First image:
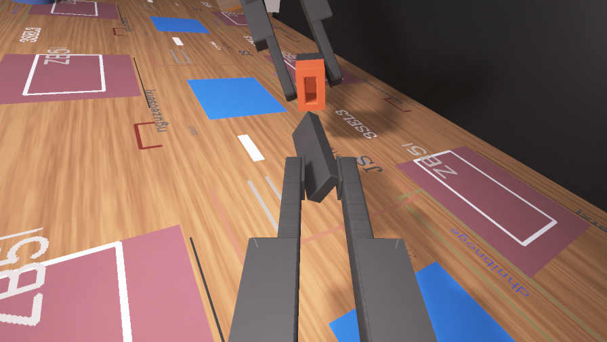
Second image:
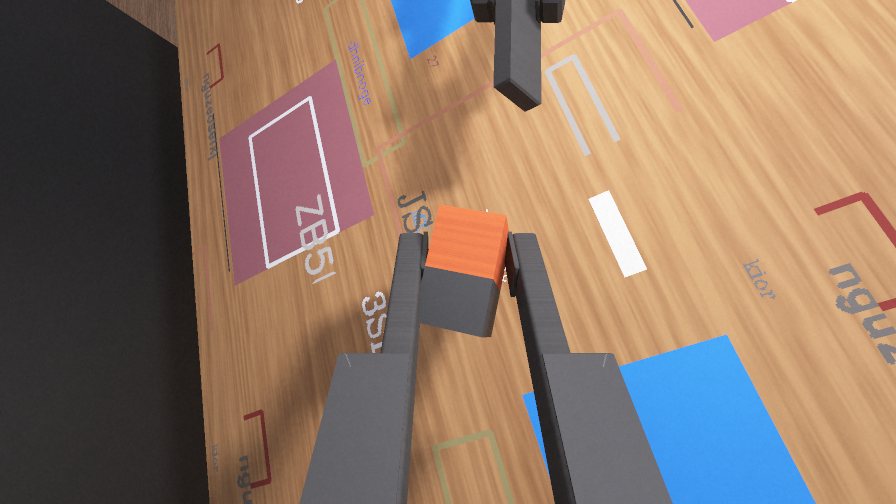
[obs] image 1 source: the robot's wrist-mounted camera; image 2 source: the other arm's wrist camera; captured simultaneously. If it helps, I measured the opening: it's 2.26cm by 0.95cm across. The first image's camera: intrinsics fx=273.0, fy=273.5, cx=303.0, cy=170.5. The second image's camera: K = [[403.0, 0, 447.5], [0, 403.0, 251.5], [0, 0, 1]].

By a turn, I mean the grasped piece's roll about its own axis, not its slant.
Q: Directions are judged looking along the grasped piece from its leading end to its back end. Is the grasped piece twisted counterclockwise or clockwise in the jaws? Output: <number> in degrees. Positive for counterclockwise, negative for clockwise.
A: 32
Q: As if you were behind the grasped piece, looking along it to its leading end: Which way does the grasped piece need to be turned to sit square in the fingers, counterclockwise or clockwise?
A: Counterclockwise
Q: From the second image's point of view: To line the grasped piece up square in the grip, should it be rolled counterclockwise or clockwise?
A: Clockwise
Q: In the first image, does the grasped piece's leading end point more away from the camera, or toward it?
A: Away
